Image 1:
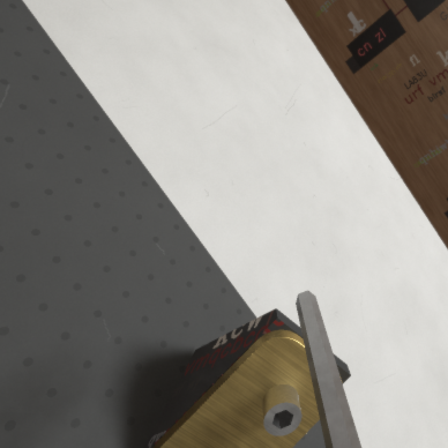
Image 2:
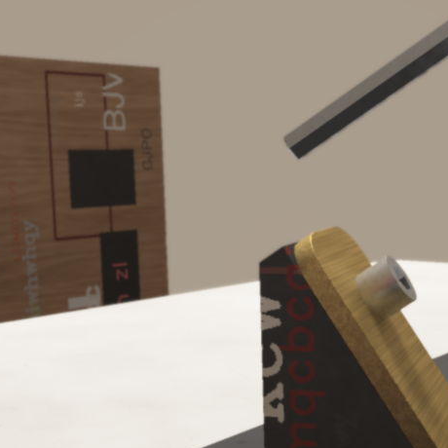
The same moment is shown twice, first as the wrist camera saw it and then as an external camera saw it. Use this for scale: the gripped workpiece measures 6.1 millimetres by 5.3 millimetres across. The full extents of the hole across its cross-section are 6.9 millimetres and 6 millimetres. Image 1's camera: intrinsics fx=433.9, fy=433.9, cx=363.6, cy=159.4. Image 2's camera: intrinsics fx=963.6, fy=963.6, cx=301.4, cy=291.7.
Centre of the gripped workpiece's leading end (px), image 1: [305, 299]
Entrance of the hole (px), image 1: [282, 419]
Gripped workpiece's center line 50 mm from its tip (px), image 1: [340, 434]
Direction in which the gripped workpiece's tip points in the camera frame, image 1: [-0.26, -0.20, 0.95]
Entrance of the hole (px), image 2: [401, 277]
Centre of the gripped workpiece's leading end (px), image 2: [292, 148]
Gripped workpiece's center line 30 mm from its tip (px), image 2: [418, 60]
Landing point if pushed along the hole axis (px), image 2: [287, 152]
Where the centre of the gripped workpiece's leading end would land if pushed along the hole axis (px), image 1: [304, 296]
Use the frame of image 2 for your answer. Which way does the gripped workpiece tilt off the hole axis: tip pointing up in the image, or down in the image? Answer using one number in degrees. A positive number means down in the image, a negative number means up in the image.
-1
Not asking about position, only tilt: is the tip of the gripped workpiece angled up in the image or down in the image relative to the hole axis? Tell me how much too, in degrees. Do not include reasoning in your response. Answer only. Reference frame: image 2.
Up, 1 degree
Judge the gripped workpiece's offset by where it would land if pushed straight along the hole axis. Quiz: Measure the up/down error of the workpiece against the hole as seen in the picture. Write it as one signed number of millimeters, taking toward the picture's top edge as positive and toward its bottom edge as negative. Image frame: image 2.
+35.1 mm
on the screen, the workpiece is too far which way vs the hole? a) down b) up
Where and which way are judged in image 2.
b
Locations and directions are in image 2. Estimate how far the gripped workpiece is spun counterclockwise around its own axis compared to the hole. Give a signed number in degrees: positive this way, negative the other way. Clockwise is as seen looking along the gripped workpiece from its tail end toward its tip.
2
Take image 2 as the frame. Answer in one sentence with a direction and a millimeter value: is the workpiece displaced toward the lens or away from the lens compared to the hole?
It is displaced 21.0 mm toward the lens.
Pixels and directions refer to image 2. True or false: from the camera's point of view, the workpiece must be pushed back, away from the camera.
True
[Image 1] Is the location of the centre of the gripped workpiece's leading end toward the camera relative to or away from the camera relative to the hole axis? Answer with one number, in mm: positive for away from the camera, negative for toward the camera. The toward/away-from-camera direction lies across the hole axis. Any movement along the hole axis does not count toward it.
-38.8
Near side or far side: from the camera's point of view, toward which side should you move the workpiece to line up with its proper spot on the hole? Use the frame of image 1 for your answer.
Far side
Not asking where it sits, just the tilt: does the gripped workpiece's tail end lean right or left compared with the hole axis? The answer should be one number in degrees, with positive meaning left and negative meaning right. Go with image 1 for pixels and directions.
1
